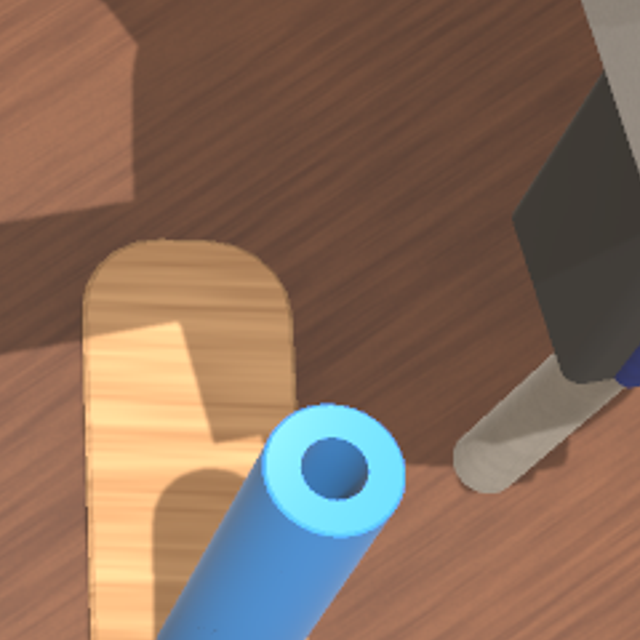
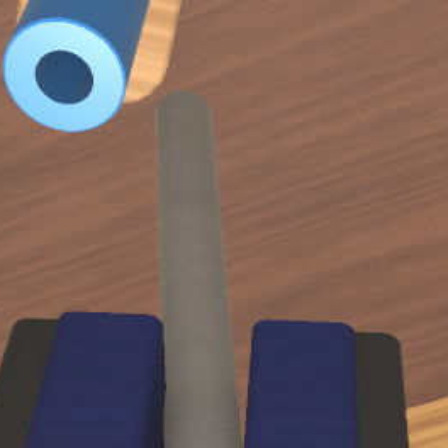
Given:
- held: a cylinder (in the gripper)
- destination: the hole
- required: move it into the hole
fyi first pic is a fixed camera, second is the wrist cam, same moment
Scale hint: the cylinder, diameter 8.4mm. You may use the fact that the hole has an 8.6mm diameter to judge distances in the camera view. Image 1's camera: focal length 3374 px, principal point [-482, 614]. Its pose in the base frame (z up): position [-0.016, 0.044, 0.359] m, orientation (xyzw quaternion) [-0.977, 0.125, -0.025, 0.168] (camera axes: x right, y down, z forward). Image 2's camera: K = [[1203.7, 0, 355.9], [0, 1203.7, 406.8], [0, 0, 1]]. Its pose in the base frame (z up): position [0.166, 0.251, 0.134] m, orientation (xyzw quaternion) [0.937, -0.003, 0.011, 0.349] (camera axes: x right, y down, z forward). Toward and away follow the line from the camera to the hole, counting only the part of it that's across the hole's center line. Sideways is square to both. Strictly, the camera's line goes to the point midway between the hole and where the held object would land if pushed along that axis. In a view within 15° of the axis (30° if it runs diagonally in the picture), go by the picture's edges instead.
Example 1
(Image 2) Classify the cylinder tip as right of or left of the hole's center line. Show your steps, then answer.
Leading end at [183, 116], hole at [64, 77]
Gap along the axis ≈ 3.0 mm
Pushed straight in, it lands at [185, 106]
Its miss has a component of 124.4 px right
Scale that way ≈ 6.91 px/mm
Offset = 124.4 / 6.91 = 18.0 mm
So: Right
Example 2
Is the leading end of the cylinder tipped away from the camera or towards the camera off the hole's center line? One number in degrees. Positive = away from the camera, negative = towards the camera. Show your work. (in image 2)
Leading end at [183, 116]
50 mm back along its center line: [196, 331]
If it were straight, that would be at [146, 316]
The difference has a component of 3.6 px away from the camera
At about 6.74 px/mm, that's 3.6 / 6.74 = 0.5 mm
Its rear end leans asin(0.5 / 50) = 1° that way, so its leading end points towards the camera
So: -1
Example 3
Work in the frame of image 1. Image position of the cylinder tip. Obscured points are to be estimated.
[485, 462]
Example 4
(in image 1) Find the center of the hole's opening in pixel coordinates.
[334, 468]
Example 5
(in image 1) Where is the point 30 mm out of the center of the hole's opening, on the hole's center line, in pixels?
[394, 372]
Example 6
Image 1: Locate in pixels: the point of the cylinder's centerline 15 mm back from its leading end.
[534, 418]
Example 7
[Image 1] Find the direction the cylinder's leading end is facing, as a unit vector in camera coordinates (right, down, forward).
[-0.13, 0.31, 0.94]
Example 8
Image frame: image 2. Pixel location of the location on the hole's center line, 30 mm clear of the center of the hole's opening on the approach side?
[26, 181]
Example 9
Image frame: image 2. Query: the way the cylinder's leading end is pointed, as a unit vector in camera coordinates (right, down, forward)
[-0.13, -0.69, 0.71]
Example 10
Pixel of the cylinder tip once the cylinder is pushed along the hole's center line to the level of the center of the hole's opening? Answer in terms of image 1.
[478, 471]
